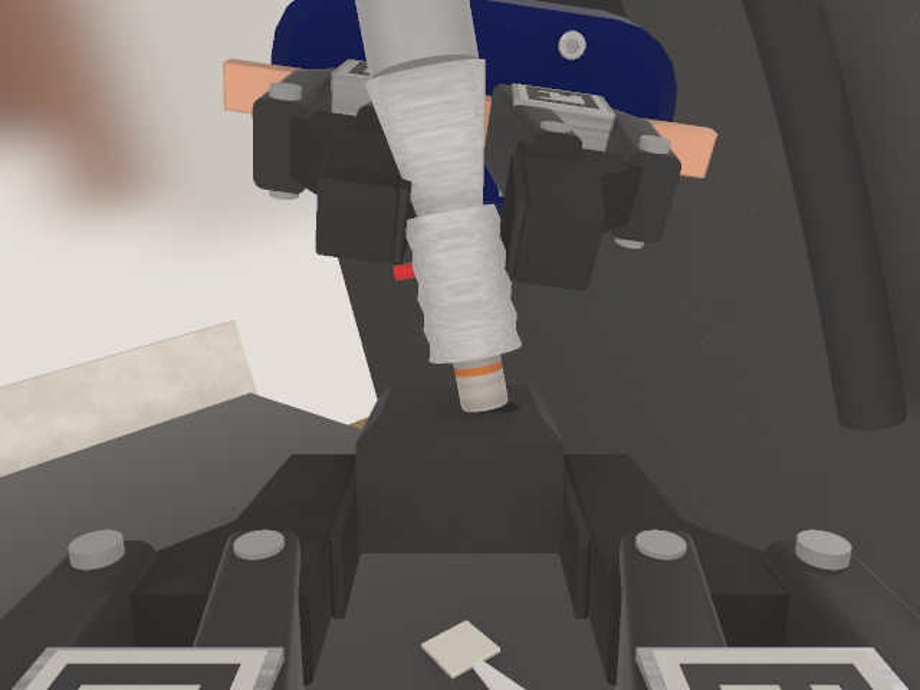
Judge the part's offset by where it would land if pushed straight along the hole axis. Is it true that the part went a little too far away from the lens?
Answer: No

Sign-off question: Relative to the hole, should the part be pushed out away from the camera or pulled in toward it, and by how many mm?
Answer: Out away from the camera, 2.1 mm

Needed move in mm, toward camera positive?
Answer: -2.1 mm

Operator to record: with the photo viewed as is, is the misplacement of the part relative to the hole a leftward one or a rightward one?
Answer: Leftward

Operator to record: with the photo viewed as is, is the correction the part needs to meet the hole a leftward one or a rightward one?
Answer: Rightward

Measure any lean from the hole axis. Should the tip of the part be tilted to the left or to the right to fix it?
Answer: The tip should be tilted to the left.
